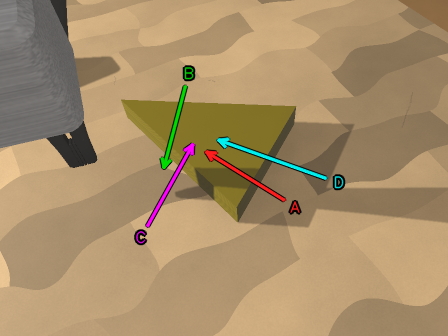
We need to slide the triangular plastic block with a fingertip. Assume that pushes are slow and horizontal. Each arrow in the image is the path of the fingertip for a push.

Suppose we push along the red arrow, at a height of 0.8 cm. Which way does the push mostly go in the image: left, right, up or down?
left

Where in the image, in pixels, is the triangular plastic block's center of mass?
[216, 141]

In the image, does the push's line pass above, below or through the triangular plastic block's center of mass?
Below it

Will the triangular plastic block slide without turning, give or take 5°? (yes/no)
no
